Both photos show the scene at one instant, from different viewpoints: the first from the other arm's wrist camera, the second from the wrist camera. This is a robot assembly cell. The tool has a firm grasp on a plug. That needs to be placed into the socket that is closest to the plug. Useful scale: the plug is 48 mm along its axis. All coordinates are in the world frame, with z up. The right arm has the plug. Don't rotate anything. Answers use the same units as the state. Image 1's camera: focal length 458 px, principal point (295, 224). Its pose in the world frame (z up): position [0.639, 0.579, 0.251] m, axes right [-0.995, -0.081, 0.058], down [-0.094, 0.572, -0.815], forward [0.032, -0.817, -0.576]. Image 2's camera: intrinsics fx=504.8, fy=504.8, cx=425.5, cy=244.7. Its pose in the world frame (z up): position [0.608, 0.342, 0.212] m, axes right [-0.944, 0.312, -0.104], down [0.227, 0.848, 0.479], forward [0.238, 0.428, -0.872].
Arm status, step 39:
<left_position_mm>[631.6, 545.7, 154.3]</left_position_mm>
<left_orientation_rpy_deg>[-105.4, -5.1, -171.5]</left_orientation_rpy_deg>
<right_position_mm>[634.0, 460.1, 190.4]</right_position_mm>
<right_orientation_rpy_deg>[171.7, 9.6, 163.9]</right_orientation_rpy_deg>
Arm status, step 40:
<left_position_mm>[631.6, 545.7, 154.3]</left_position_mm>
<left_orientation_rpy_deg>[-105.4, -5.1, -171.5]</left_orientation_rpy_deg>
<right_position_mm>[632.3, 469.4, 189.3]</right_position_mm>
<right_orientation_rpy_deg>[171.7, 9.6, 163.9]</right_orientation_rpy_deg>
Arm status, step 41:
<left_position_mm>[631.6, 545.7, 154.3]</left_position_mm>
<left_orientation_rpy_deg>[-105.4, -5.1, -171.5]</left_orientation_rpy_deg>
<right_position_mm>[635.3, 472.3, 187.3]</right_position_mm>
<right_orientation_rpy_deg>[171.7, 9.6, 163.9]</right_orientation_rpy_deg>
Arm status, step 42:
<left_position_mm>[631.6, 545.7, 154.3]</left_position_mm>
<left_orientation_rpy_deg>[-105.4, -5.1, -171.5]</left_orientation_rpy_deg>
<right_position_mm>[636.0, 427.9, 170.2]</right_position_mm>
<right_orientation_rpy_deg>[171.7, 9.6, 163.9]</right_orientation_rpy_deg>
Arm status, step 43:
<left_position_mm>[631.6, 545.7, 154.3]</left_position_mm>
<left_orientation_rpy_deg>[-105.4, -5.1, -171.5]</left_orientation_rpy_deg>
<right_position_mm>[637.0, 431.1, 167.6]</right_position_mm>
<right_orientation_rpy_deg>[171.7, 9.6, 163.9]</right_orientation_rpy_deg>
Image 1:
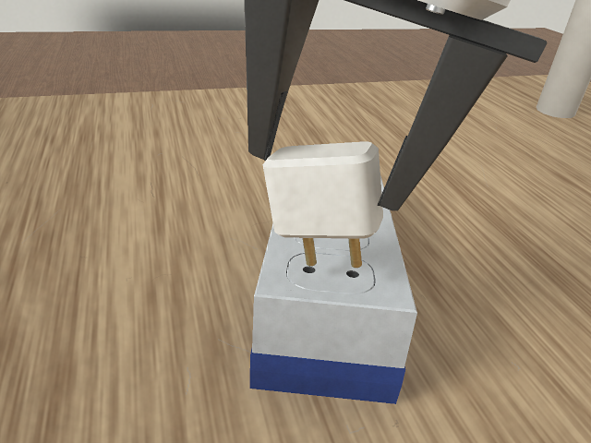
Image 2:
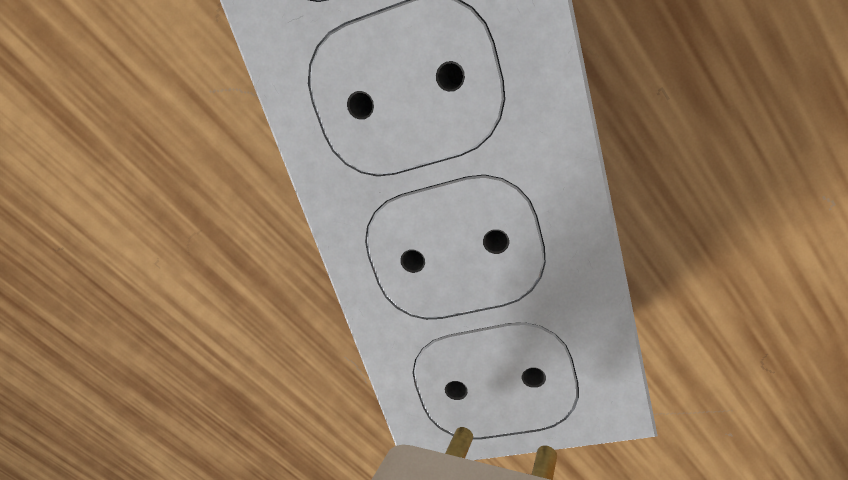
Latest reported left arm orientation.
[-105.4, -5.1, -171.5]

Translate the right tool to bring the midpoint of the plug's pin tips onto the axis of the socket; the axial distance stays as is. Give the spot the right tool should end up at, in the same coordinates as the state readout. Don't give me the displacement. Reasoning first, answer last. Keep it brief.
Now at [637.0, 431.1, 167.6]
Move by [0.3, -9.2, -1.3]
x: 637.0 + 0.3 = 637.3
y: 431.1 - 9.2 = 421.9
z: 167.6 - 1.3 = 166.3
Answer: [637.3, 421.9, 166.3]
